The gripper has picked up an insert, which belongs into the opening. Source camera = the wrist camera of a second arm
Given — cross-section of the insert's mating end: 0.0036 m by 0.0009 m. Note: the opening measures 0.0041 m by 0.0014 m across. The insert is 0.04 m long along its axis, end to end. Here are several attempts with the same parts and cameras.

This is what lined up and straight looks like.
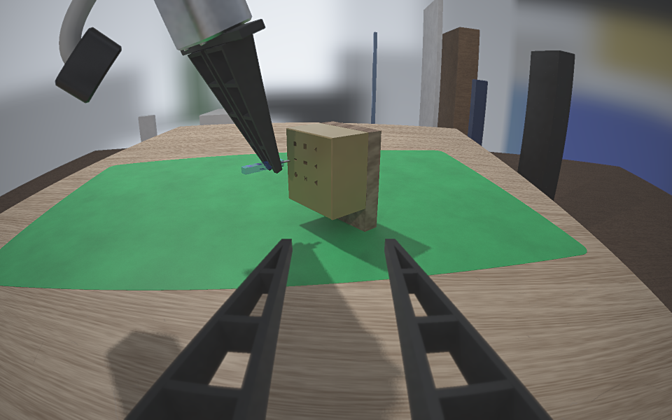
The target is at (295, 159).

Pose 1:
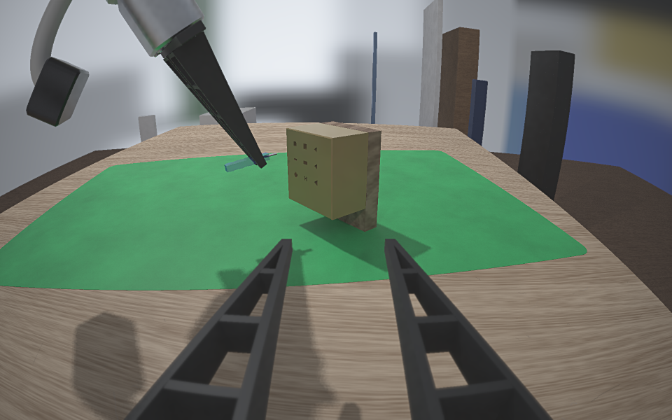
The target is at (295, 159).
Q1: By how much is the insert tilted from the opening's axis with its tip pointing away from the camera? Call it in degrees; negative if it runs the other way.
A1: -10
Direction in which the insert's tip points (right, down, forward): [0.84, -0.32, 0.44]

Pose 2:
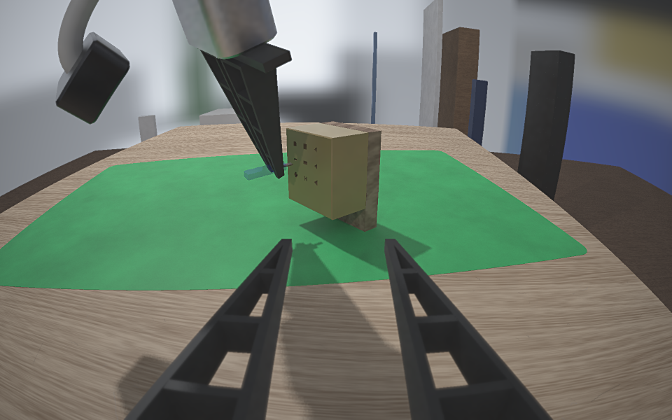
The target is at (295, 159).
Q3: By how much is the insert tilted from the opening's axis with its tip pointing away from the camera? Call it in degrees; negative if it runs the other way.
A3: 0
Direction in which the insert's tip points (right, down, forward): [0.75, -0.29, 0.59]

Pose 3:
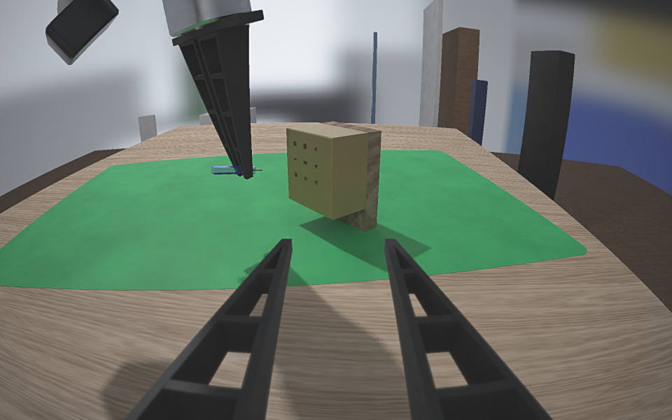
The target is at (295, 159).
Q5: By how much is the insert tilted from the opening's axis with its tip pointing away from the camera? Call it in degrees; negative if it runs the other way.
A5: 7
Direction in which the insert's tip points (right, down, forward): [0.70, -0.09, 0.71]

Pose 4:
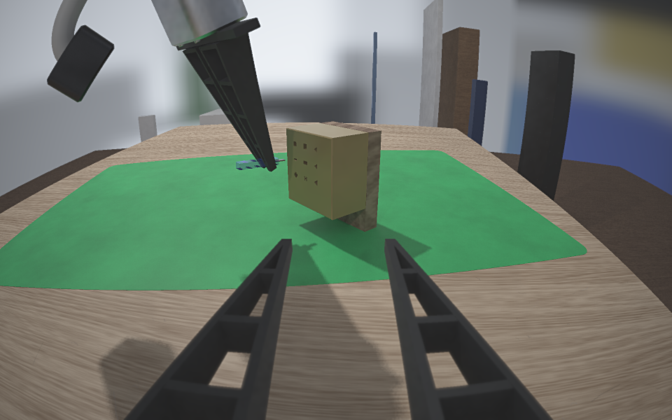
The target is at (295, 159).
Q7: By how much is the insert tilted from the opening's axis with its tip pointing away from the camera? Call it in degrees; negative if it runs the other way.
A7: 2
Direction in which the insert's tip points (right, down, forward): [0.74, -0.20, 0.64]

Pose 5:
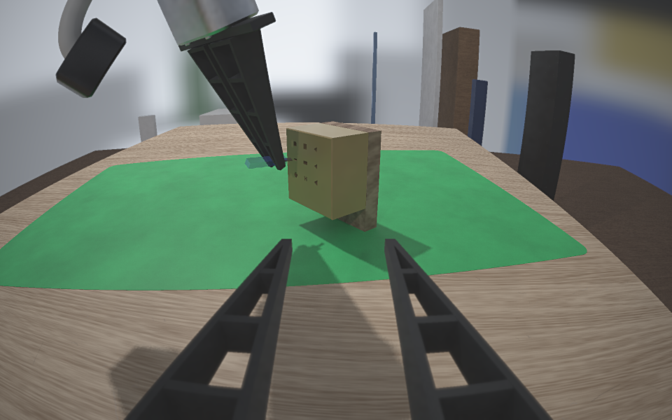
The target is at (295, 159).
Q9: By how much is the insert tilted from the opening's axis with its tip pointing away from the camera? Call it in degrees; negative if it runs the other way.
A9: 7
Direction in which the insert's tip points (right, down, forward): [0.68, -0.18, 0.71]

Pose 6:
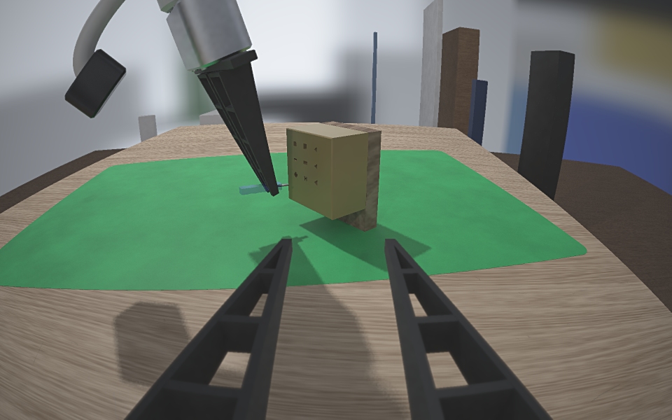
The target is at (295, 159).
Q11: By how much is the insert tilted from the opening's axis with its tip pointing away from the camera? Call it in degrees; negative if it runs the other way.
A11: -5
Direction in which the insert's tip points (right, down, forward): [0.83, -0.16, 0.54]

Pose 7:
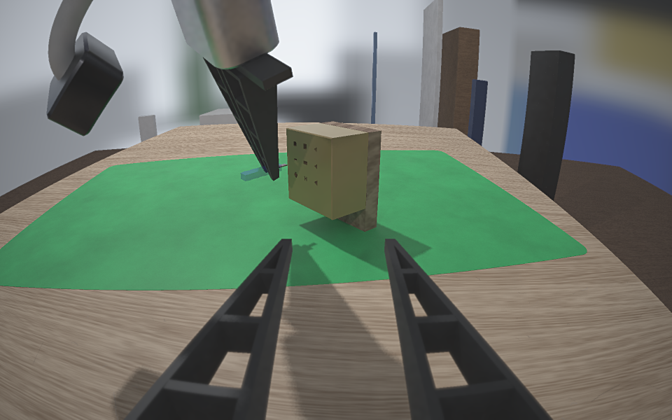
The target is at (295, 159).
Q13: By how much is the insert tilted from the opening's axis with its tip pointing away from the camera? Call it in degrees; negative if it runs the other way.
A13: 7
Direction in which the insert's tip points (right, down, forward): [0.66, -0.31, 0.68]
